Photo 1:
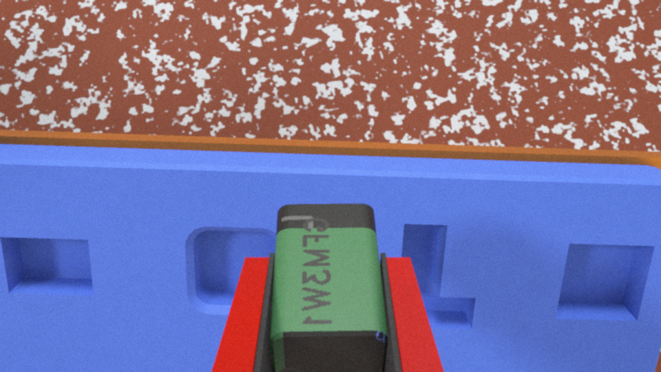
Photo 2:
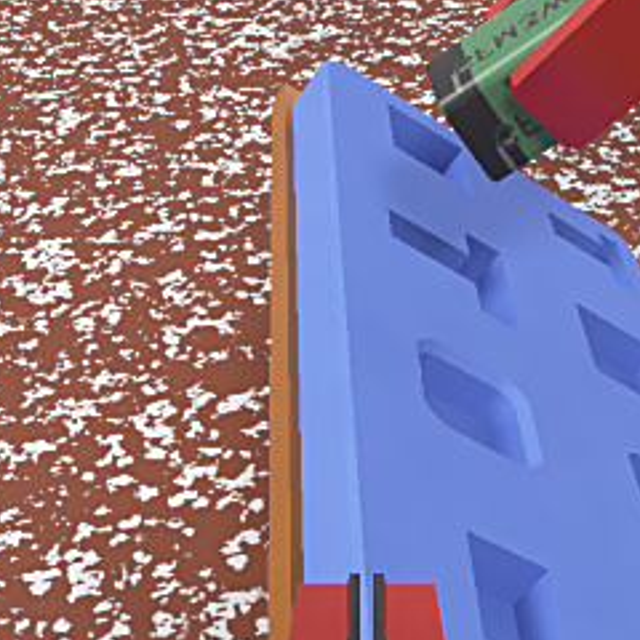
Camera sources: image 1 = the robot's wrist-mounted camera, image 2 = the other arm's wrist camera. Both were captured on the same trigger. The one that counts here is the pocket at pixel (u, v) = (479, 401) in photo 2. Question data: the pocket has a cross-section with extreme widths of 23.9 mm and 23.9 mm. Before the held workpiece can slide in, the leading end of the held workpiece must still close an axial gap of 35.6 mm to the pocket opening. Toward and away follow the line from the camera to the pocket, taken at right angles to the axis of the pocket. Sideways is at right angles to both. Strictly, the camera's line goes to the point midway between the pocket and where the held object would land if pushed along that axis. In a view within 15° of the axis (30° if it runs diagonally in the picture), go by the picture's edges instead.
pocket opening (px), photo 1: (235, 272)
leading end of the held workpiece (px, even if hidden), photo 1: (325, 236)
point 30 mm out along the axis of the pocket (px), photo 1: (218, 330)
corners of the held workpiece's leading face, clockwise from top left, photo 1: (279, 204), (371, 203), (367, 265), (283, 266)
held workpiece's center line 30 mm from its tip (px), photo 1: (328, 354)
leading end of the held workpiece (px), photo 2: (459, 124)
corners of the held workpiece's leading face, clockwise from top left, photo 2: (424, 63), (478, 138), (494, 185), (438, 108)
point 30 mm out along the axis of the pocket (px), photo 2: (580, 288)
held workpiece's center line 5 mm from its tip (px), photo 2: (482, 108)
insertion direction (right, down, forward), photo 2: [-0.56, 0.66, 0.50]
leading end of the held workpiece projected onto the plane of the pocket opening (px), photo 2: (351, 265)
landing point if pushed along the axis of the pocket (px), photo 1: (325, 181)
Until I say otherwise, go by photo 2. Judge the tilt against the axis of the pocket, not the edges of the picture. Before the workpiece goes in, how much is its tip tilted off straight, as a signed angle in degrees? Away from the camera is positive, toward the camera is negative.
-11°
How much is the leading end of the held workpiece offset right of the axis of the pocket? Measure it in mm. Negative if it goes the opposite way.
-35.8
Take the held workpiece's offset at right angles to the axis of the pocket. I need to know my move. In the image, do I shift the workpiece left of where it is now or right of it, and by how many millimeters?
Right of it, 35.8 mm
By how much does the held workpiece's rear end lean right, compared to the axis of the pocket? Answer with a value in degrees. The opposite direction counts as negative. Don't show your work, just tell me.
18
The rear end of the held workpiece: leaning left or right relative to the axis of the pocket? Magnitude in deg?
right, 18°
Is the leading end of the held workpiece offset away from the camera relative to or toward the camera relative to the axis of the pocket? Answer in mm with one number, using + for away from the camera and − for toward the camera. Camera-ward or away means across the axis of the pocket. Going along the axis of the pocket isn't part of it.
10.5
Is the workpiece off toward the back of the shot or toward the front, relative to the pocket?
Toward the back
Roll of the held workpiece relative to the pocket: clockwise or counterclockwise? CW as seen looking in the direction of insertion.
counterclockwise
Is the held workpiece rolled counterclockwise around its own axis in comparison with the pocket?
yes
